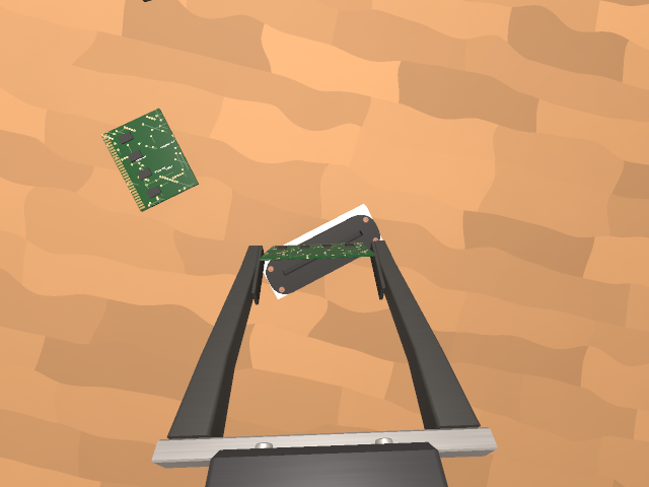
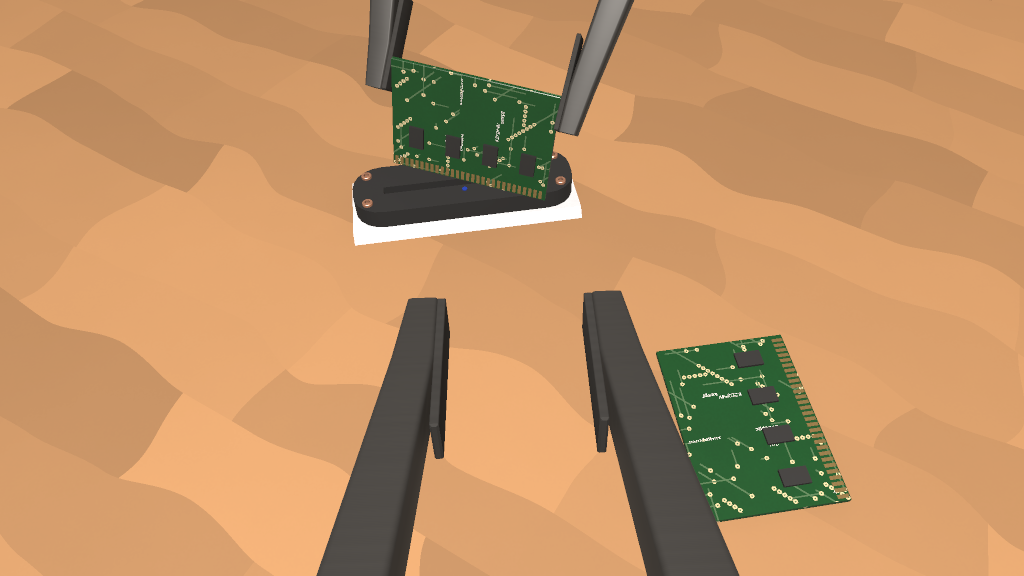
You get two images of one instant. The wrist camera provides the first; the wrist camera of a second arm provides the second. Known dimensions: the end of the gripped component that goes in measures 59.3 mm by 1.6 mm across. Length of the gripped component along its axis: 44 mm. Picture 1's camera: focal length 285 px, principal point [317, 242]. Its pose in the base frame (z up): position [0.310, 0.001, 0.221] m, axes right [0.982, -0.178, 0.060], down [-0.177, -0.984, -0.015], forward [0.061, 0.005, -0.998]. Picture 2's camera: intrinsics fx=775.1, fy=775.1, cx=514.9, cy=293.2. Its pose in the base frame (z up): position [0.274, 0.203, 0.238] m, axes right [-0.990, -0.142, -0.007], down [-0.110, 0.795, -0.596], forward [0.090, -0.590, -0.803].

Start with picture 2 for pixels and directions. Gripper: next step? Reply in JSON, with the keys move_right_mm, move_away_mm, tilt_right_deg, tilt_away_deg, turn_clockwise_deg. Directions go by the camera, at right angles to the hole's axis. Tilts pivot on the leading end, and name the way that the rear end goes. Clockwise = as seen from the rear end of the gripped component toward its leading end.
{"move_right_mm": -2.1, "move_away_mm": 7.5, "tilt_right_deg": -7, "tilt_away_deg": 0, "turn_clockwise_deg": -25}
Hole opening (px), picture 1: [323, 253]
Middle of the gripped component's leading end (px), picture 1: [317, 245]
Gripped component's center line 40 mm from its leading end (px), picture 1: [317, 255]
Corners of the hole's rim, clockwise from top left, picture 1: [282, 271], [360, 230], [363, 235], [284, 276]
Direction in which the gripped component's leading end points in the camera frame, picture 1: [0.00, -0.13, 0.99]
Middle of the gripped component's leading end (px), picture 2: [468, 180]
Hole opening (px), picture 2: [463, 181]
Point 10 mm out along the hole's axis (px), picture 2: [461, 160]
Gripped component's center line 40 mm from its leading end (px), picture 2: [474, 86]
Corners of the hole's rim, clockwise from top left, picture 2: [383, 187], [540, 169], [542, 175], [383, 193]
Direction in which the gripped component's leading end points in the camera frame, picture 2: [-0.09, 0.69, 0.72]
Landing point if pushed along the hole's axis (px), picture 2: [470, 193]
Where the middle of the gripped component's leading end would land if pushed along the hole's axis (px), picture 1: [316, 244]

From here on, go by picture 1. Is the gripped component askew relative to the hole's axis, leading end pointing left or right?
Right

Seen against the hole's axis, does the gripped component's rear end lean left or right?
Left
